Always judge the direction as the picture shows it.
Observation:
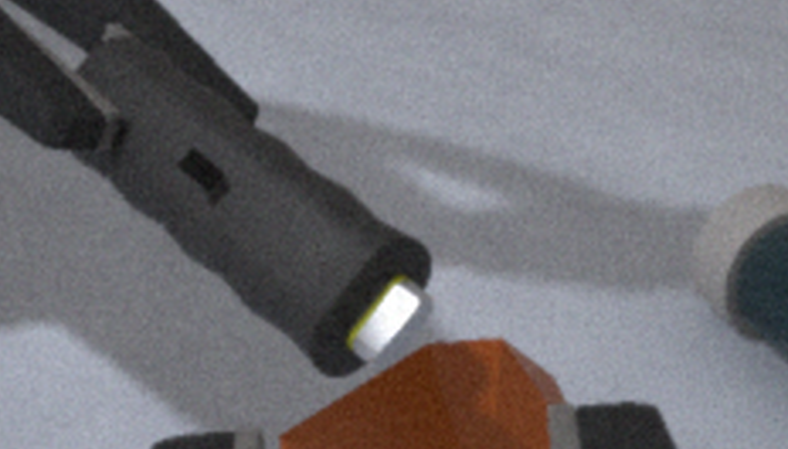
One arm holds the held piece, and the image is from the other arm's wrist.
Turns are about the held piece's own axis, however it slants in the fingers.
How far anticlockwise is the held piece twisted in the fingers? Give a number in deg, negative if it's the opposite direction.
-32
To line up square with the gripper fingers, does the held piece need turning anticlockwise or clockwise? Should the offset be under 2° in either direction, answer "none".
anticlockwise
